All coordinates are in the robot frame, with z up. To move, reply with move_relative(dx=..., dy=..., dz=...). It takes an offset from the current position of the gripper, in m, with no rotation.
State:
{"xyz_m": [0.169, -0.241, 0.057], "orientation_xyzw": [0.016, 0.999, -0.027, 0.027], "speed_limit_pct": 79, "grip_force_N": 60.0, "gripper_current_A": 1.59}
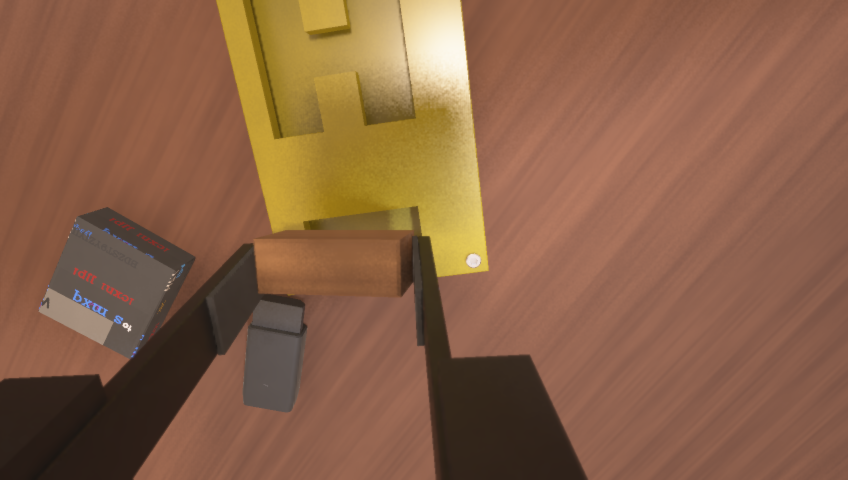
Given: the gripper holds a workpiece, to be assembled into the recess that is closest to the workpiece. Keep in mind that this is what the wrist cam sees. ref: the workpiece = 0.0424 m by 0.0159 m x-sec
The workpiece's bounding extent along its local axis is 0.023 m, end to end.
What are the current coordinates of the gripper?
[0.169, -0.241, 0.057]
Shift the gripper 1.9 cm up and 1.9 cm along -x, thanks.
move_relative(dx=-0.019, dy=0.000, dz=0.019)
